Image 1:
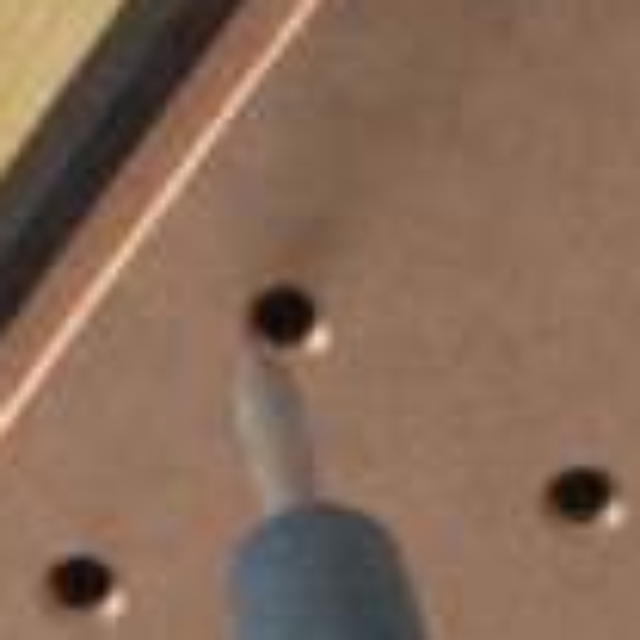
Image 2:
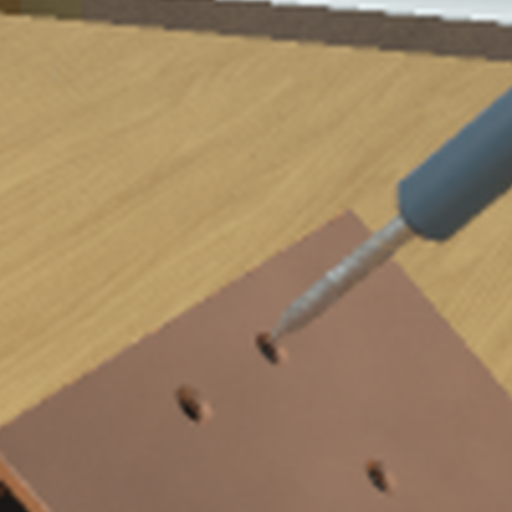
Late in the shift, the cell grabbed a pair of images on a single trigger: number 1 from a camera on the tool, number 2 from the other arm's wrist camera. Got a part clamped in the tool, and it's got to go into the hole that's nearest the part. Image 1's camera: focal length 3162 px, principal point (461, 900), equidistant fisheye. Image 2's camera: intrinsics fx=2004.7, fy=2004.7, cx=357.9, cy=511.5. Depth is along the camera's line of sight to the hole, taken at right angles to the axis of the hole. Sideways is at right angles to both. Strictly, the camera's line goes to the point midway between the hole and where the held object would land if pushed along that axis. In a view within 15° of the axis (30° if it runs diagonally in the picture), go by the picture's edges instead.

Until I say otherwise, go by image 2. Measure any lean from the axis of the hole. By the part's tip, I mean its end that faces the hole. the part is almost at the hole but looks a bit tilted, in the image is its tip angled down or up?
its tip is angled up.
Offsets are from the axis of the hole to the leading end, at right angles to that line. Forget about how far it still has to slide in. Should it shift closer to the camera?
No
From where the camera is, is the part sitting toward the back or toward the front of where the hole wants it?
front
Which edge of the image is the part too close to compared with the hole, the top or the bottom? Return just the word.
top
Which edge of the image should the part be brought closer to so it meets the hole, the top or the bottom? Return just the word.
bottom
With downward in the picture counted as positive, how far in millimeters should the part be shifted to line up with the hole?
+1 mm
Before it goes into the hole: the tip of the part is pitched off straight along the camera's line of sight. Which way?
Toward the lens
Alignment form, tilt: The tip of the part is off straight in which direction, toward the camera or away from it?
The tip is off straight by 5° toward the camera.
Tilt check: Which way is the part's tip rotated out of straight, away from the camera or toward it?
The tip is rotated 5° toward the camera.
